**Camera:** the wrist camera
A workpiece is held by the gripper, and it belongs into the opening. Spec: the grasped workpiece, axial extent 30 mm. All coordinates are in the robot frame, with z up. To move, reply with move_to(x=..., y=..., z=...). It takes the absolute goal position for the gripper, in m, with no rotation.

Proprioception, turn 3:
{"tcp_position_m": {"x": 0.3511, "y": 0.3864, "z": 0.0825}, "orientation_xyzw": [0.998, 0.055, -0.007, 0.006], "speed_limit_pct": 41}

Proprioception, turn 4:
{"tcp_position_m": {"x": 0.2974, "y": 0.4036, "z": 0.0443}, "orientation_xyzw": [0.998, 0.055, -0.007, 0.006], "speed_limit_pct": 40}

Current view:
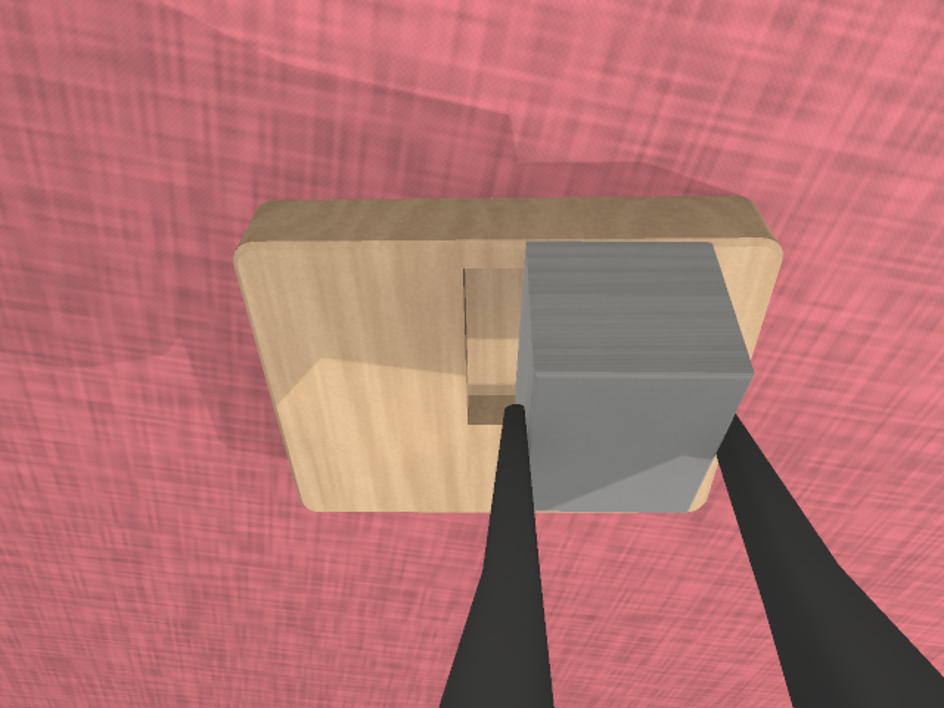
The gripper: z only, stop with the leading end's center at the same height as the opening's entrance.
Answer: move_to(x=0.2974, y=0.4036, z=0.0398)

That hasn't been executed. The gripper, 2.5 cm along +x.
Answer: move_to(x=0.3224, y=0.4036, z=0.0443)

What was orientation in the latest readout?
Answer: [0.998, 0.055, -0.007, 0.006]
